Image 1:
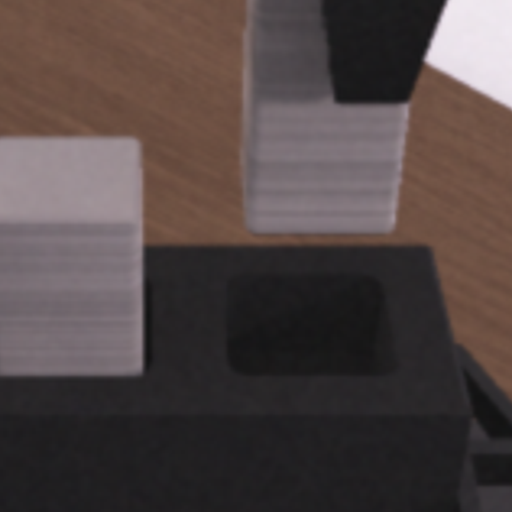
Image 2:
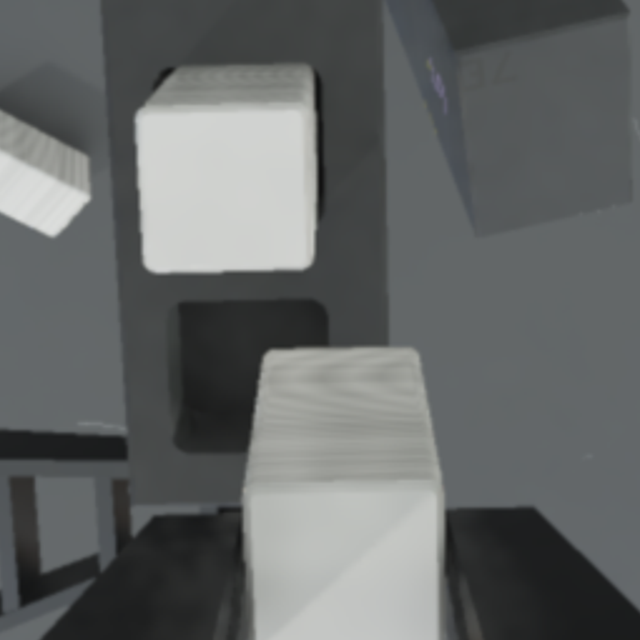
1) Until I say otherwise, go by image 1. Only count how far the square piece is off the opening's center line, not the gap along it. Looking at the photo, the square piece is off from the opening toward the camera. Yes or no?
No
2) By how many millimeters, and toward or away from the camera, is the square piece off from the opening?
9.3 mm away from the camera.
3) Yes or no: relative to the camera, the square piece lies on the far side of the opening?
Yes
